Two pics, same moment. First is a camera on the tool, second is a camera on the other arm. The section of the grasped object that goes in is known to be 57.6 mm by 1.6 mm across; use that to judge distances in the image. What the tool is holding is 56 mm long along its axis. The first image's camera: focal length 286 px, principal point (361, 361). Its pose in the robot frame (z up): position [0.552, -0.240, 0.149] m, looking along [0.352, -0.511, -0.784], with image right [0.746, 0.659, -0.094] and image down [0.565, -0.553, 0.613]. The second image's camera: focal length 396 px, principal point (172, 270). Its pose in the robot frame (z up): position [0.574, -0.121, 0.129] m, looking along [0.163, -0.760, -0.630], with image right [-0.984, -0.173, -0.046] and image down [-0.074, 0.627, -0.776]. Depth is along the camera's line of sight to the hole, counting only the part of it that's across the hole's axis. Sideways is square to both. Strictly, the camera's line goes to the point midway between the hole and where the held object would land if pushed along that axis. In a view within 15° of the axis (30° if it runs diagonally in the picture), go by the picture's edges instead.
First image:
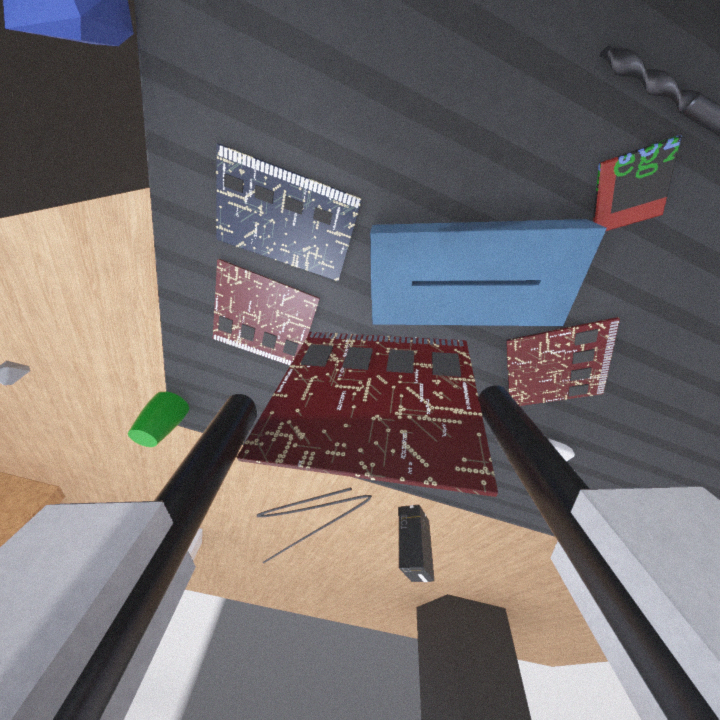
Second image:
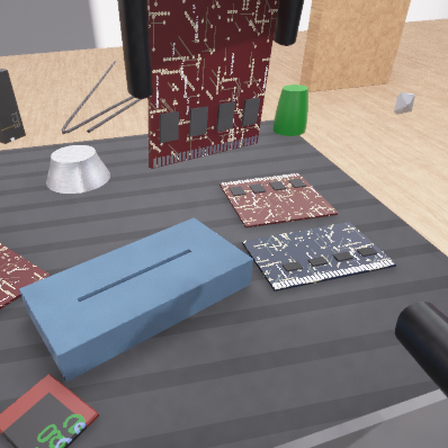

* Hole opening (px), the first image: (474, 283)
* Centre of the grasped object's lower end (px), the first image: (384, 337)
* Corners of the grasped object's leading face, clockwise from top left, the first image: (312, 331), (463, 339), (463, 343), (312, 335)
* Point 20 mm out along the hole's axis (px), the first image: (484, 302)
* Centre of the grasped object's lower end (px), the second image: (207, 155)
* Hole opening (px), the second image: (137, 273)
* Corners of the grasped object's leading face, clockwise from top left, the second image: (150, 167), (253, 143), (255, 144), (152, 168)
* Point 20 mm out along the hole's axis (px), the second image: (133, 236)
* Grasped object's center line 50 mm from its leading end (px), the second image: (217, 17)
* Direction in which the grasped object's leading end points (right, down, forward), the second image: [-0.02, 0.80, 0.60]
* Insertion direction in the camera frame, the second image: [0.05, 0.78, 0.63]
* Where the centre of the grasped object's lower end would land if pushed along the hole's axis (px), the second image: (206, 239)
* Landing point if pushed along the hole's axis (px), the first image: (387, 288)

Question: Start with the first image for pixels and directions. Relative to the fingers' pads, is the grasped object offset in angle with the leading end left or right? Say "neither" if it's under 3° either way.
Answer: Right

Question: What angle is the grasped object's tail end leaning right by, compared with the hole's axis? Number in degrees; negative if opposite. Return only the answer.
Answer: -4

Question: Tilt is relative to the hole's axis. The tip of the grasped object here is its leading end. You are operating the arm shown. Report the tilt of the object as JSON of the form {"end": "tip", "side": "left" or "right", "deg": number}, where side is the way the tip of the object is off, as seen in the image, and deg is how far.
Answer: {"end": "tip", "side": "right", "deg": 4}

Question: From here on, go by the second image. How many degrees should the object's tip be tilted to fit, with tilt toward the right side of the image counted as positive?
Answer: 4°

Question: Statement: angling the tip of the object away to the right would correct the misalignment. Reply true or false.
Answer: true

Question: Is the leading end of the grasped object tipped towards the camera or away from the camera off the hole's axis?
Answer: Towards

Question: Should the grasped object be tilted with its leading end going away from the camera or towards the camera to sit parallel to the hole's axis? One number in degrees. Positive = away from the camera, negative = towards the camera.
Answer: 2
